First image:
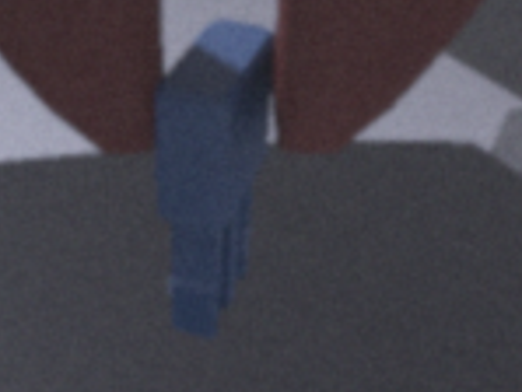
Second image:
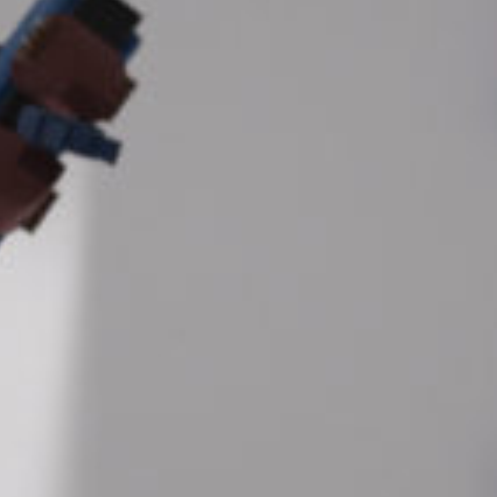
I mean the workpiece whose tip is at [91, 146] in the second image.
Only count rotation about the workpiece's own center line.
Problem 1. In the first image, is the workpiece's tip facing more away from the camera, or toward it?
Away
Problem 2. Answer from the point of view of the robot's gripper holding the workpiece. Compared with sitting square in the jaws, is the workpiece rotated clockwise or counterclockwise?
Clockwise
